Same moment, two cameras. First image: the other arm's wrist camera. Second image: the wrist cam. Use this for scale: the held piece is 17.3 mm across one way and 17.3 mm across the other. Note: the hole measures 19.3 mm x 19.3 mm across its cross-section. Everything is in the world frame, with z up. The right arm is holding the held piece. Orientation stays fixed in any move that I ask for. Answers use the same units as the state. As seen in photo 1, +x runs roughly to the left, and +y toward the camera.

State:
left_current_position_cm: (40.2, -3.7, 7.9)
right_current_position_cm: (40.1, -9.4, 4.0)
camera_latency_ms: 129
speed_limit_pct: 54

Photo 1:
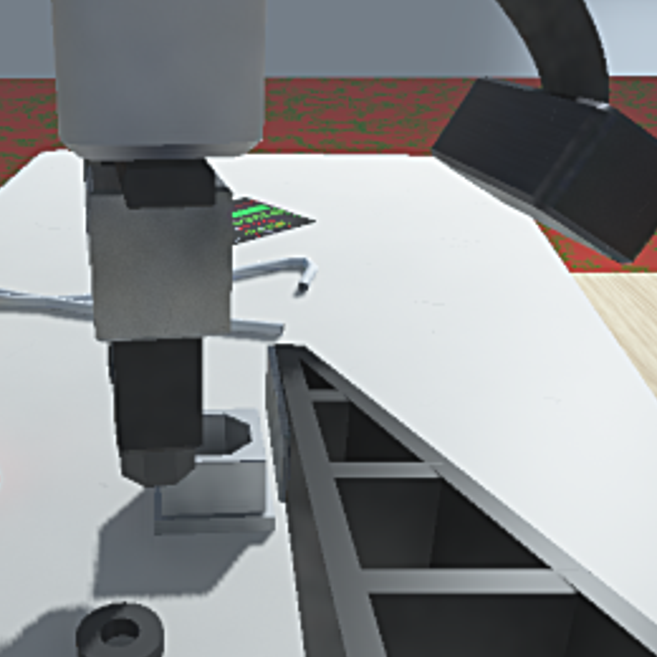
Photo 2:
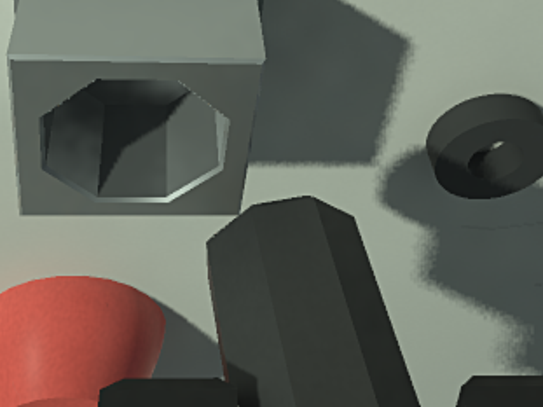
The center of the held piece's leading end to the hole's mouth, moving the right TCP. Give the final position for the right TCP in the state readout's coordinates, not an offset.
(38.8, -11.1, 3.7)

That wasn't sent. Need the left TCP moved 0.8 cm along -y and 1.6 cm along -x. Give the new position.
(38.6, -4.5, 7.9)
